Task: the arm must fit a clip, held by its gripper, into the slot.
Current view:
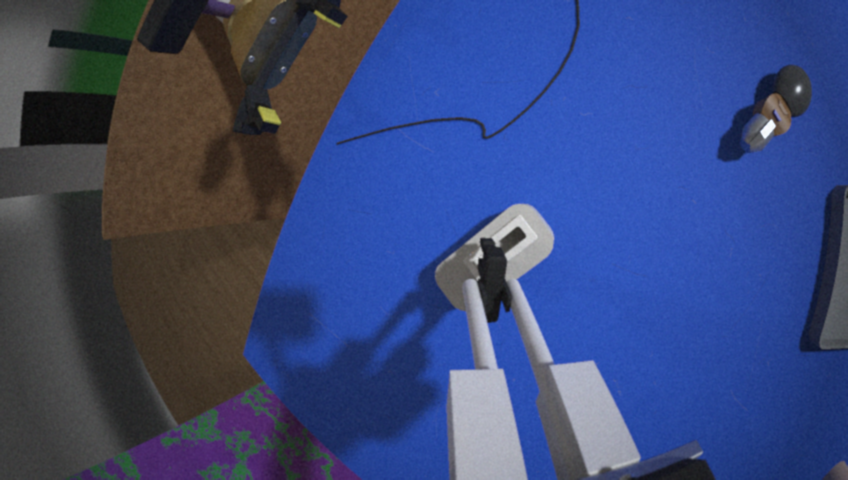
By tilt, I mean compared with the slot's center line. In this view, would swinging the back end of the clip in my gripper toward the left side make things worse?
No
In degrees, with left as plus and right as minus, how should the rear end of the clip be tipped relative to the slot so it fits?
+22.5°
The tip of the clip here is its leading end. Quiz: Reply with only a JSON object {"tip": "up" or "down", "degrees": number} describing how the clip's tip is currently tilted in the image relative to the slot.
{"tip": "up", "degrees": 16.3}
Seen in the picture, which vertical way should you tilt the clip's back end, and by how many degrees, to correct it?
Up, 16.3°
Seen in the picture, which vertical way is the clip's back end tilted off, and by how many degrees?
Down, 16.3°
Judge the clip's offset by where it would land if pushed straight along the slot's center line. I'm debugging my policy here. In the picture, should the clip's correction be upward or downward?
Upward
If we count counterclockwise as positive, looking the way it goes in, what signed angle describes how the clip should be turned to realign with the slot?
-45.2°
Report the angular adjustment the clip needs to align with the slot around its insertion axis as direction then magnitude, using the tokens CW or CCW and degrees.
CW 45.2
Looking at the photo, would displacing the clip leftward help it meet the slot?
No
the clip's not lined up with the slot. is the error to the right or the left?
to the left
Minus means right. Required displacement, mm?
-8.0 mm
